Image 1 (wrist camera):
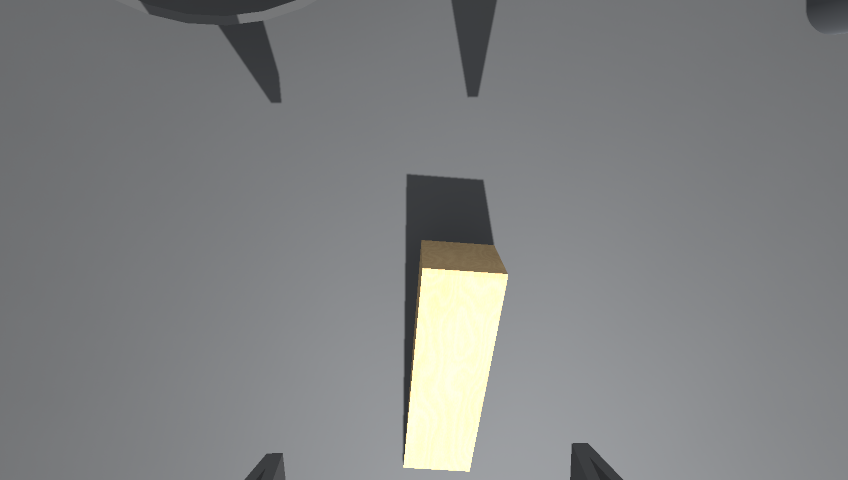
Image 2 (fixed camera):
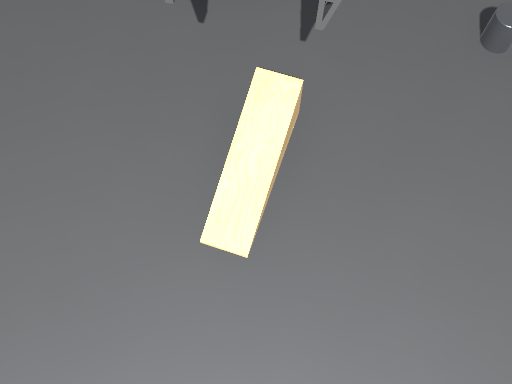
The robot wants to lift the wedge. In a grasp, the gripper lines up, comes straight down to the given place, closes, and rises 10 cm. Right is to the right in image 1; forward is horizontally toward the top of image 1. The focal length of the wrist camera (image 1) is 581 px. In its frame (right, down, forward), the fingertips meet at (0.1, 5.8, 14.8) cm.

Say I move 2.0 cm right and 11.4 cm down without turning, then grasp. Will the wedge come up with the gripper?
Yes.

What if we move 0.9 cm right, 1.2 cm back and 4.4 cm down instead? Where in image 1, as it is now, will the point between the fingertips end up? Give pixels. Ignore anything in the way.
(453, 412)
